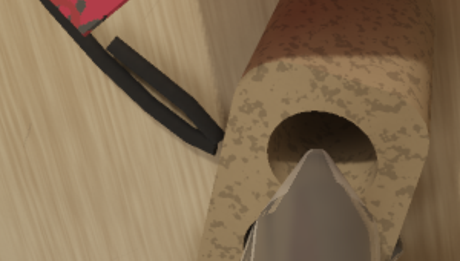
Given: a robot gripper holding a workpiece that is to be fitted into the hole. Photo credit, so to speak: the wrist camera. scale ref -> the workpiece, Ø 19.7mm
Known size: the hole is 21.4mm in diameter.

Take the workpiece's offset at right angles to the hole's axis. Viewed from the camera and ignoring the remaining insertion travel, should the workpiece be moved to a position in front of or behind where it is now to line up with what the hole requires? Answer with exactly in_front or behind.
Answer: behind
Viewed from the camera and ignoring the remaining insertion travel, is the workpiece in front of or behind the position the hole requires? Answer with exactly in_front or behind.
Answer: in_front
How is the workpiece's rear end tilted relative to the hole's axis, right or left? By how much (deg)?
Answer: Right, 10°
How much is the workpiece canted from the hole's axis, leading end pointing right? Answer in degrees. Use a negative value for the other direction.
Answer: -10
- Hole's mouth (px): [321, 159]
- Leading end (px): [316, 159]
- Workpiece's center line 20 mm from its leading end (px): [315, 249]
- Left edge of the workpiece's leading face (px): [303, 157]
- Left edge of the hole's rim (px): [268, 143]
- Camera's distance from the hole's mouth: 14.6 cm
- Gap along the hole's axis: 6.2 mm
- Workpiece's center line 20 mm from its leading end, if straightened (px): [294, 245]
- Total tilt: 10°
